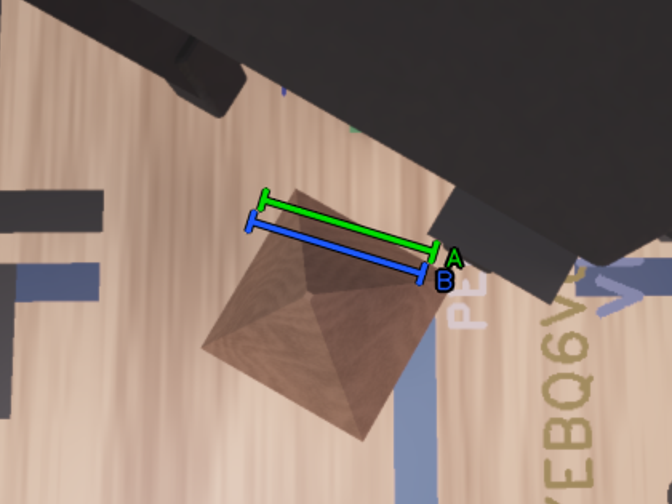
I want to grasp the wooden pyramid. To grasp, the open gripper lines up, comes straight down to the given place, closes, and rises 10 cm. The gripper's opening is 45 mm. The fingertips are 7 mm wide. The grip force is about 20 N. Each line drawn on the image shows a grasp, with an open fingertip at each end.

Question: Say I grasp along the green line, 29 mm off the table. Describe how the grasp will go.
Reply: The fingers miss it, and close on air.
